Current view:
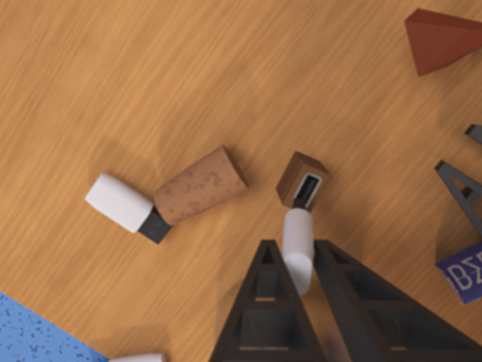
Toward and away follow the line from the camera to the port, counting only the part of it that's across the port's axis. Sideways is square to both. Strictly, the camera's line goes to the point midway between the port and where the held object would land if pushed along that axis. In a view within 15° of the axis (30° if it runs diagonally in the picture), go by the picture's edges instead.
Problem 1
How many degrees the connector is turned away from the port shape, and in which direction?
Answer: 21° counterclockwise
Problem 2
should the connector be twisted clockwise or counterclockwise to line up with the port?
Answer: clockwise
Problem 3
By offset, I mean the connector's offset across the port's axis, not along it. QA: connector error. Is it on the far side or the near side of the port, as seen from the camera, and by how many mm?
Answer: Far side, 2.1 mm
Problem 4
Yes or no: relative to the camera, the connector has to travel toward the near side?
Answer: Yes
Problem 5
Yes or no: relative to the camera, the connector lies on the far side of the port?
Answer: Yes
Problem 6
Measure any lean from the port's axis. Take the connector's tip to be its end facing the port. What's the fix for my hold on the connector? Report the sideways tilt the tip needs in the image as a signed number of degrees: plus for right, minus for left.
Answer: -12°
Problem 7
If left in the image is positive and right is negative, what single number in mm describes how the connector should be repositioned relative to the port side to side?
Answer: -6.8 mm
